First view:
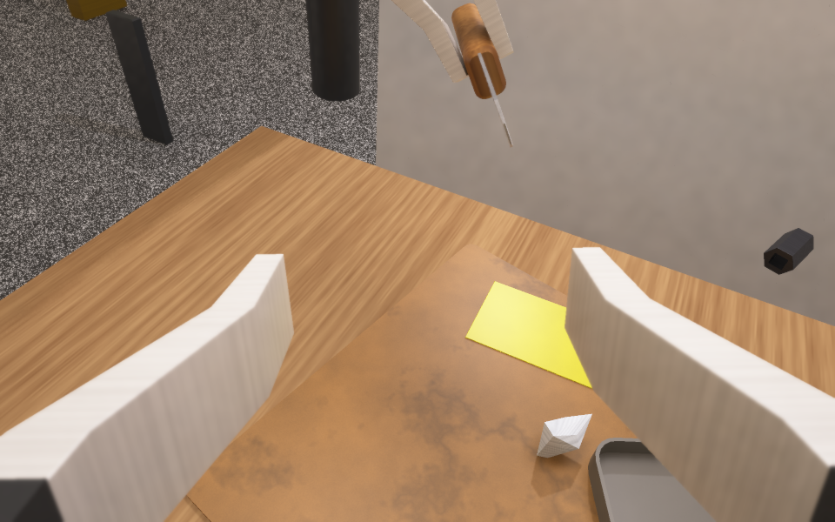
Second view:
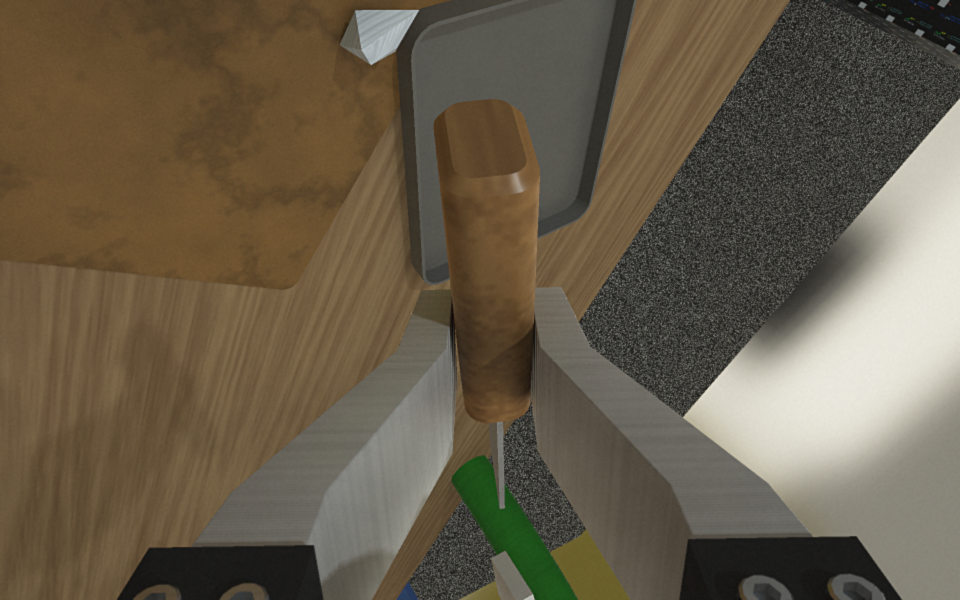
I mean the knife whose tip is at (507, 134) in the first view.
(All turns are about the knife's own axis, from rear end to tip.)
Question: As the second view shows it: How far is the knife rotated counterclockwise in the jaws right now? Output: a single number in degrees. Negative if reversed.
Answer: +7
